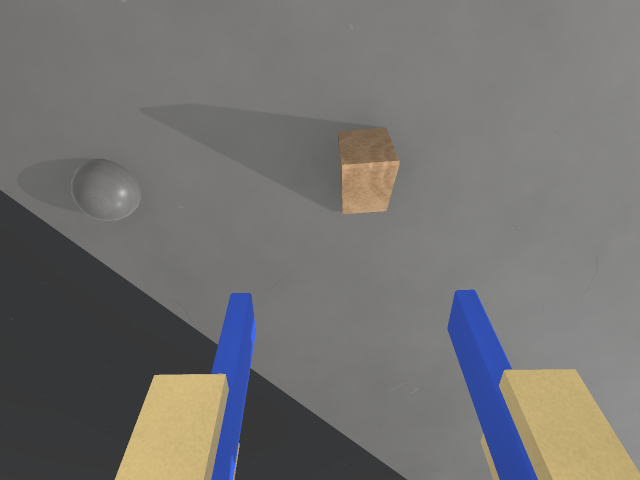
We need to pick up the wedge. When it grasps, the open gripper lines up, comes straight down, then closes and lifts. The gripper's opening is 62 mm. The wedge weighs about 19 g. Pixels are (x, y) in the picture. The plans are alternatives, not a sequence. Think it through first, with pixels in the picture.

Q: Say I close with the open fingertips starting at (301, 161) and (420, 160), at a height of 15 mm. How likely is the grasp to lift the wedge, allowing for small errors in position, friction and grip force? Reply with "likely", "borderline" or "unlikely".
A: Way in: clear.
The fingers overlap it by 28 mm from their tips.
Width at the pads: 26 mm
Once gripped, the pads press on it head-on.
Weight: about 19 g
Center of mass: (365, 171), 7 mm horizontally from the middle of where it's gripped
The pads can hold that.
Answer: likely

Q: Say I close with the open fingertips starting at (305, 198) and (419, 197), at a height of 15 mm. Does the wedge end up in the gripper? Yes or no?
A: Way in: clear.
The fingers overlap it by 10 mm from their tips.
Width at the pads: 26 mm
Once gripped, the pads press on it head-on.
Weight: about 19 g
Center of mass: (365, 171), 12 mm horizontally from the middle of where it's gripped
The pads can hold that.
Answer: Yes
